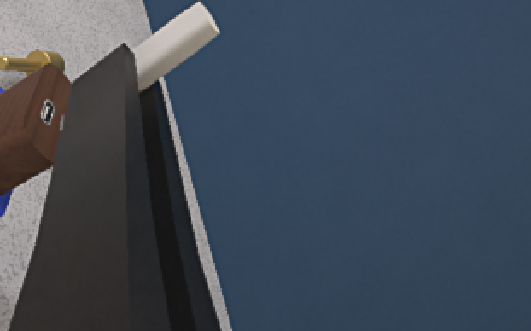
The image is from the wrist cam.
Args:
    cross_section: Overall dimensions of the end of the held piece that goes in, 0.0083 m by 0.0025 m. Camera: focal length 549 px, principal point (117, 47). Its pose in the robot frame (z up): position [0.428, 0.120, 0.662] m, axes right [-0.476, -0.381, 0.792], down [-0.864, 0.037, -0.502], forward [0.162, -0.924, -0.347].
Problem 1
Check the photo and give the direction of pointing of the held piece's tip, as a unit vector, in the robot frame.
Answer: [-0.10, 0.07, -0.99]
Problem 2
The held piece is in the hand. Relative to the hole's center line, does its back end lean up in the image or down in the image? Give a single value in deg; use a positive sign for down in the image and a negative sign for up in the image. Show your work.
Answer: Tip at (63, 125)
30 mm back along its center line: (149, 61)
If it were straight, that would be at (153, 71)
The difference has a component of 10.8 px up in the image
At about 3.92 px/mm, that's 10.8 / 3.92 = 2.8 mm
Its back end leans asin(2.8 / 30) = 5° that way, so its tip points down in the image
Answer: -5
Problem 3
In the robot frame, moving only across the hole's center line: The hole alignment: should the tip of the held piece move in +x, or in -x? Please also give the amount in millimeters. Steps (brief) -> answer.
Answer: Move down in the image ≈ -5.5 mm, along [-0.99, -0.12, 0.00]
Move away from the camera ≈ 8.4 mm, along [0.12, -0.99, 0.00]
x: -5.5 × -0.99 + 8.4 × 0.12 = 6.5 mm
Answer: +x, 6.5 mm
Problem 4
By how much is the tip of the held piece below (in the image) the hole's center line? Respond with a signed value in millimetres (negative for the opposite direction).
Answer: 5.5
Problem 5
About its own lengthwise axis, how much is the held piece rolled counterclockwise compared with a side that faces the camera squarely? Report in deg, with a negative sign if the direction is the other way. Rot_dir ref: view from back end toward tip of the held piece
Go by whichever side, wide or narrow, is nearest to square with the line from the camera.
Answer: 25
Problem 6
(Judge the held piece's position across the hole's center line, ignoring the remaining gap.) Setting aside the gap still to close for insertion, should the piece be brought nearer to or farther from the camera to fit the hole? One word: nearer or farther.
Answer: farther
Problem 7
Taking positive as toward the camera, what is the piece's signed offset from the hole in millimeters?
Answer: +8.4 mm
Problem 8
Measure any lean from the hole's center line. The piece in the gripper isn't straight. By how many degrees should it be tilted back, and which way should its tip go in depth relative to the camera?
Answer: 5°, tip away from the camera
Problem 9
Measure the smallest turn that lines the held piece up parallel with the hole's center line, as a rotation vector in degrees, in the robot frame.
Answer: [-4, -6, 0]
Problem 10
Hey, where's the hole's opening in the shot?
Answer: (47, 111)
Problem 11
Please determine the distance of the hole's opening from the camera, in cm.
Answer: 16.2 cm
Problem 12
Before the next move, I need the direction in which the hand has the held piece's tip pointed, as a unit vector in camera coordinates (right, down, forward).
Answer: [-0.76, 0.59, 0.27]
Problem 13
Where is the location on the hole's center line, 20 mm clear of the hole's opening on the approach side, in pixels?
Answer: (101, 78)
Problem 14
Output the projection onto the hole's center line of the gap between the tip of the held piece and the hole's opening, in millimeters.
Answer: 6.8 mm
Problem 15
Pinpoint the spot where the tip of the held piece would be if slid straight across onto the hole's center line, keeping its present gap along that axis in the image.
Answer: (65, 100)
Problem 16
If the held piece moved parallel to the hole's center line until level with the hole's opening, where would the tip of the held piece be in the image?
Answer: (44, 136)
